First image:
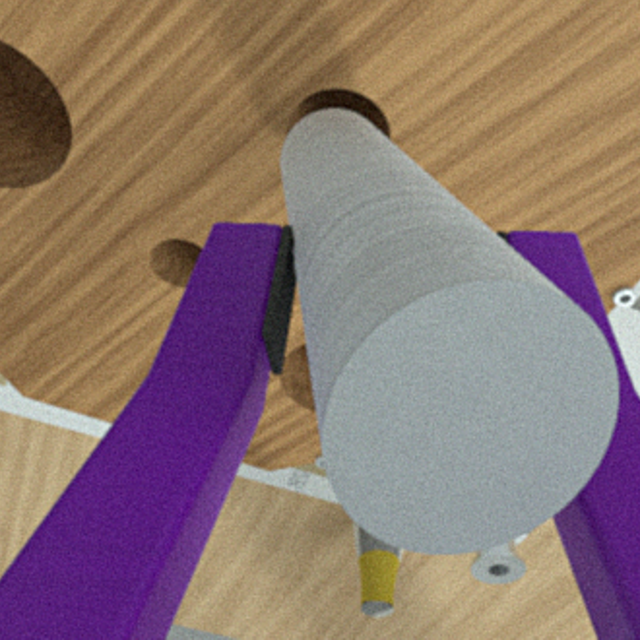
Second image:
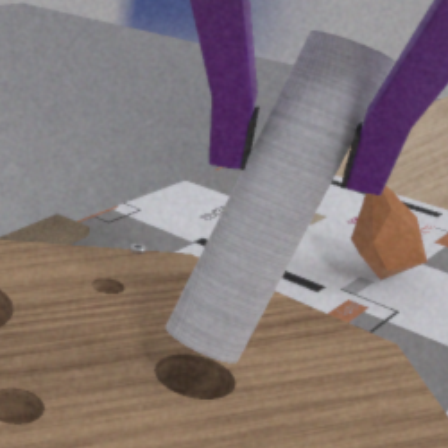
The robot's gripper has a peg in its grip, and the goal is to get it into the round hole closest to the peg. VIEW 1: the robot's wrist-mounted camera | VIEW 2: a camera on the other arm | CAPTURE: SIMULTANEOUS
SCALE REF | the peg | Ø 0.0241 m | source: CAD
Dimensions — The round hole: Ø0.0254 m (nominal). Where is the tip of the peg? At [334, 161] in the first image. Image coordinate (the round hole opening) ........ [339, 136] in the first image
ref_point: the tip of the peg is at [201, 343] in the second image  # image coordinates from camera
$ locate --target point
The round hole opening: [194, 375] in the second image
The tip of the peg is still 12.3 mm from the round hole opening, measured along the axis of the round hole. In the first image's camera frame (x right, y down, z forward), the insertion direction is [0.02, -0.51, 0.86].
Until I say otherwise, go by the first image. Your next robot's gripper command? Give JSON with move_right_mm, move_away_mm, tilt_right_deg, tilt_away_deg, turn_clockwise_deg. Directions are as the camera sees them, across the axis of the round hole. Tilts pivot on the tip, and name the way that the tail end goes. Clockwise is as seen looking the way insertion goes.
{"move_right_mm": 0.0, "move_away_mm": 0.0, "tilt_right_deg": -9, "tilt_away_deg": 20, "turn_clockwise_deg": 0}
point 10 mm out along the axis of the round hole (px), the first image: [335, 156]
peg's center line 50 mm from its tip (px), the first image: [373, 233]
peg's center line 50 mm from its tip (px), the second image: [276, 195]
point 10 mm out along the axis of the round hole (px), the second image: [200, 349]
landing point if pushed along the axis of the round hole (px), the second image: [194, 375]
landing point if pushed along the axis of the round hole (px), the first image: [339, 136]

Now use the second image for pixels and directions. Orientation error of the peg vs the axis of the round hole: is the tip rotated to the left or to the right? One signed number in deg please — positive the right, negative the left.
-14

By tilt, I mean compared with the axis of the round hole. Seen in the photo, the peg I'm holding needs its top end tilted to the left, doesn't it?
Yes
